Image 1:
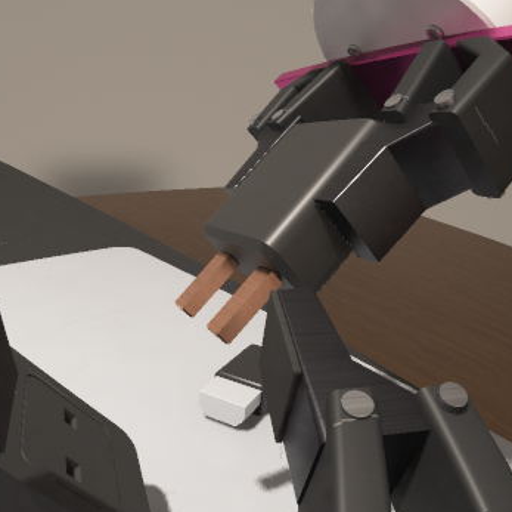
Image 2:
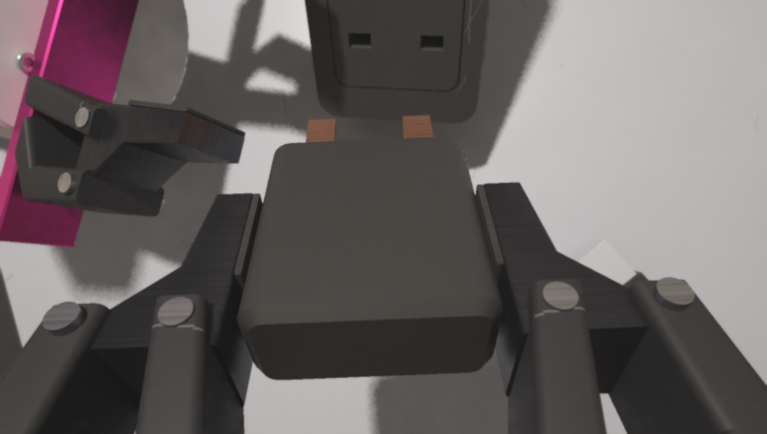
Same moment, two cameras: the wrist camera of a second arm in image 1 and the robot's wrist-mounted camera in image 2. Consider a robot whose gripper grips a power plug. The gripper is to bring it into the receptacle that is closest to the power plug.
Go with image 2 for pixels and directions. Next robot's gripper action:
Tilt the power plug's rear end 10° to the left and 3° further from the camera, pivoting on its tip. Then push it straight in.
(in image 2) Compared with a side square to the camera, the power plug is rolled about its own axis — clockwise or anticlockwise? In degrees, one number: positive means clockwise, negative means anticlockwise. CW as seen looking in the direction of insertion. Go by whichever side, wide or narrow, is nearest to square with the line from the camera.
-2
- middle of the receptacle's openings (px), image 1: (71,442)
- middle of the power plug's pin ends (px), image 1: (198,322)
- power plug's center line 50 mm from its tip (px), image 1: (327,173)
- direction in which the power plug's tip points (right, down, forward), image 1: [-0.66, 0.75, 0.02]
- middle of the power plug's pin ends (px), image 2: (369,123)
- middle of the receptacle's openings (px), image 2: (395,41)
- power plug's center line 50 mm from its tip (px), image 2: (371,290)
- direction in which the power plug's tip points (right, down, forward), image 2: [-0.03, -0.69, 0.73]
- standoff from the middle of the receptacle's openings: 45.1 mm
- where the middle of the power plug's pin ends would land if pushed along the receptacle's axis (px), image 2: (395,42)
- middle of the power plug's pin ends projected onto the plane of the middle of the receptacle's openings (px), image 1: (72,442)
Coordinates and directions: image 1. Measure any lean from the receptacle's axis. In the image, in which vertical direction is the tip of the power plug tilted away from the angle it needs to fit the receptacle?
Down
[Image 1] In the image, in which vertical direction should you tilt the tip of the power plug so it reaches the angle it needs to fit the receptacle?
Up
